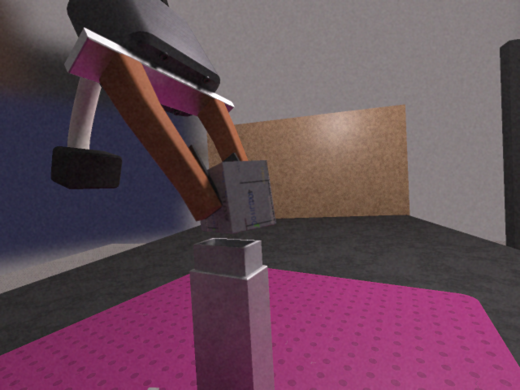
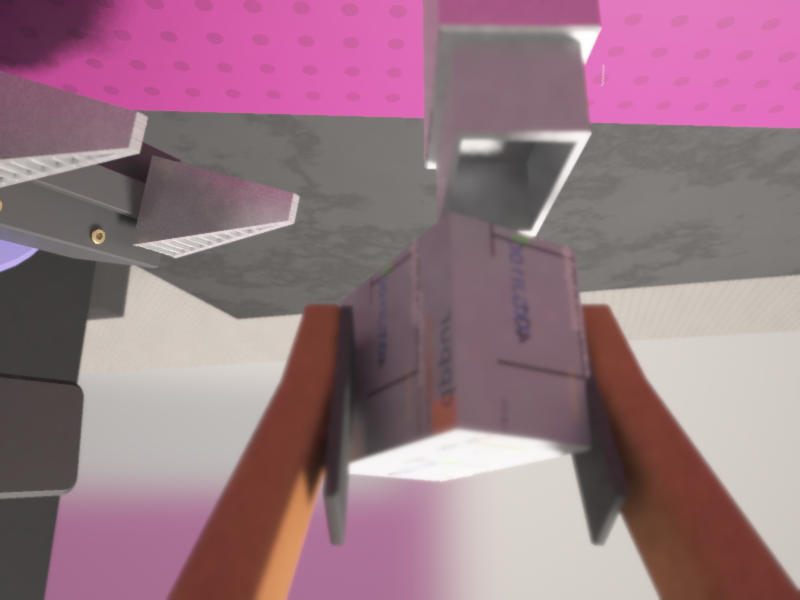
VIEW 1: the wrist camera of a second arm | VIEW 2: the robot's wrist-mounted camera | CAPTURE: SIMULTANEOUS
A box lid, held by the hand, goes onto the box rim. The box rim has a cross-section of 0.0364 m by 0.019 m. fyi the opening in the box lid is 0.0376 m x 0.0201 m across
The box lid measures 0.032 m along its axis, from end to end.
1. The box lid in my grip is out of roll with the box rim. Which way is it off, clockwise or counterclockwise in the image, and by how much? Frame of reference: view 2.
Clockwise, by 28°.
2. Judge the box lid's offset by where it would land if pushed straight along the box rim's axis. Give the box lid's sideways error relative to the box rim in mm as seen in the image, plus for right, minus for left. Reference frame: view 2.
-10.7 mm
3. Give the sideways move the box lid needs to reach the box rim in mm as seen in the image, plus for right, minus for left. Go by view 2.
+10.7 mm
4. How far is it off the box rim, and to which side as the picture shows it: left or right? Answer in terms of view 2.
10.7 mm to the left
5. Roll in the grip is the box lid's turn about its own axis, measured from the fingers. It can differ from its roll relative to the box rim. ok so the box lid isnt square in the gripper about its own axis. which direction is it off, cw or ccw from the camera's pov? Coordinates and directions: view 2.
cw
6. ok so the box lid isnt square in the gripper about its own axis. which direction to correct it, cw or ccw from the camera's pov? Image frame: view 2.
ccw
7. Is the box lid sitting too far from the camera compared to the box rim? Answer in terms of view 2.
Yes
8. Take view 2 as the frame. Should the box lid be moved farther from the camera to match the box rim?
No
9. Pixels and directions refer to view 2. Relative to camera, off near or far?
Far
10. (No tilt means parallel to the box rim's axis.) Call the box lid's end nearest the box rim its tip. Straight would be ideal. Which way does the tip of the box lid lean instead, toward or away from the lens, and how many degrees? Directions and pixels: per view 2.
Away from the lens, 6°
